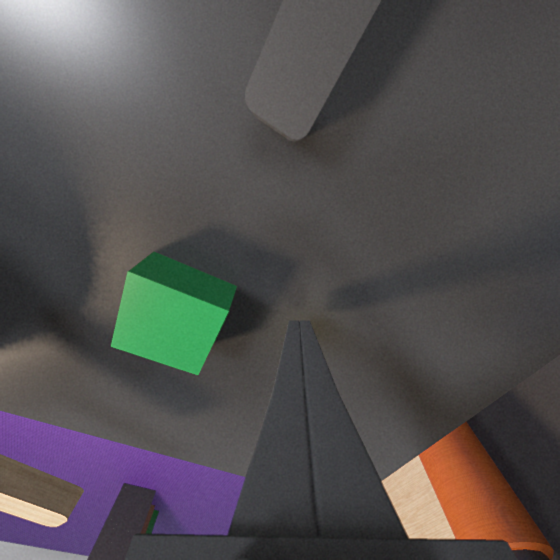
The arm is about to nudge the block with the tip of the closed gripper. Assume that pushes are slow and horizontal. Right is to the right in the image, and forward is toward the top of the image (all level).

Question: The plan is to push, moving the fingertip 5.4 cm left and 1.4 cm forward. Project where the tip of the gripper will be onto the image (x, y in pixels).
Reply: (195, 306)

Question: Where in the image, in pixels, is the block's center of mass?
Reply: (176, 315)

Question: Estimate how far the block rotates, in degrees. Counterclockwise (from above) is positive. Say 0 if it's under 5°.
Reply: 25
